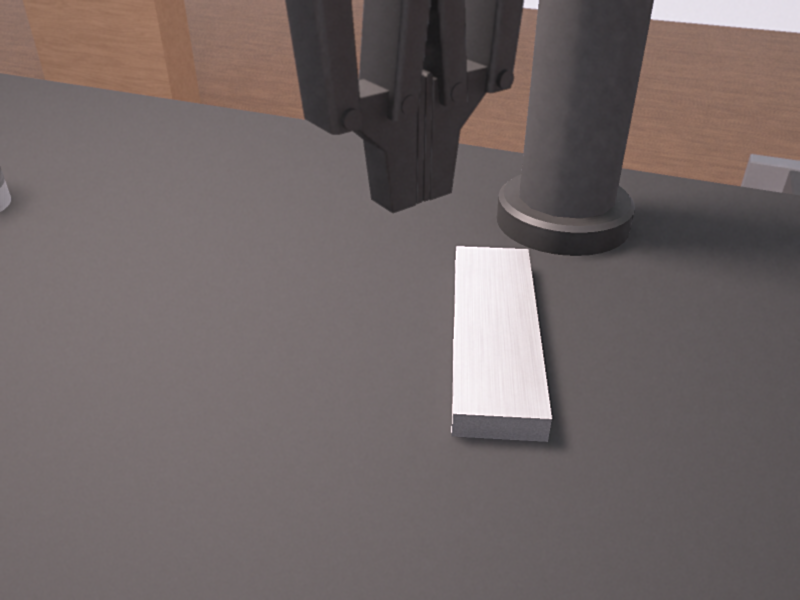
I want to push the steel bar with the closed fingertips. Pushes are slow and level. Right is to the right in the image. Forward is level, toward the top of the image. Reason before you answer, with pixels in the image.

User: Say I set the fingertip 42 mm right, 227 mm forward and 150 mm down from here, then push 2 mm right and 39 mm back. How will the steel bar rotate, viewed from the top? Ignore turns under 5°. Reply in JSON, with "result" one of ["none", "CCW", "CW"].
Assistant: Center of mass: [495, 329]
Path: [470, 246] to [479, 280]
Looking along the push, its line passes 1 mm right of the center of mass.
That leaves almost no lever to turn it.
Answer: {"result": "none"}
